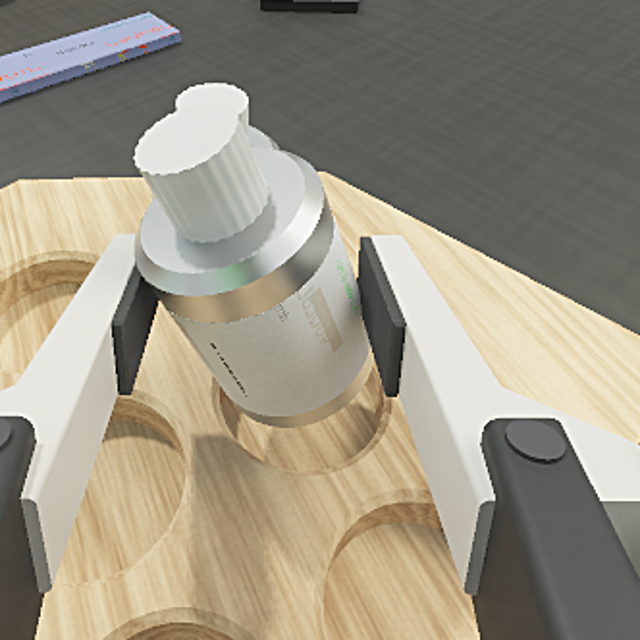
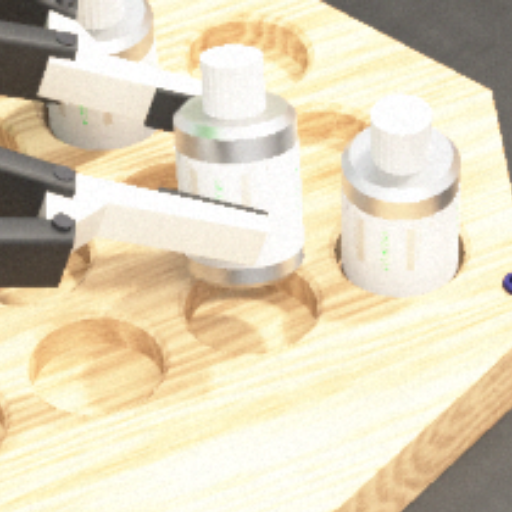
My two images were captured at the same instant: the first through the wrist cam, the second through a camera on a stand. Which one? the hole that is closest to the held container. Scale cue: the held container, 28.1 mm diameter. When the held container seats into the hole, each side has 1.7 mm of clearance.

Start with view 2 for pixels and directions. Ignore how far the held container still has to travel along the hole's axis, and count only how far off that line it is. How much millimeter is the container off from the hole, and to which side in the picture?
1.0 mm to the left
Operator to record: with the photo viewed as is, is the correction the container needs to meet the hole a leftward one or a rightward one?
Rightward
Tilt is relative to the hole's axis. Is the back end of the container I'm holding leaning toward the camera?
No.
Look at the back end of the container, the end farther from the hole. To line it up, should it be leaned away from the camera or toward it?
Toward it
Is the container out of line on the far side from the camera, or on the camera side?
On the far side from the camera, 0.9 mm.
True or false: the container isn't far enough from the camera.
False
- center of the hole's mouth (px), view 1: (301, 386)
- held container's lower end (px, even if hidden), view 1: (299, 357)
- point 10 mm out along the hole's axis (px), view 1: (304, 356)
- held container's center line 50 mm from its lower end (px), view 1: (188, 142)
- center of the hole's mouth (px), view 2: (250, 303)
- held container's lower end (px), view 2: (244, 266)
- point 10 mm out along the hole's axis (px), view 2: (249, 271)
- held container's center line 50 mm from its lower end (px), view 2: (231, 59)
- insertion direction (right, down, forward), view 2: [-0.01, 0.60, 0.80]
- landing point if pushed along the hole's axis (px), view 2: (246, 300)
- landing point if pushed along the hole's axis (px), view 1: (296, 391)
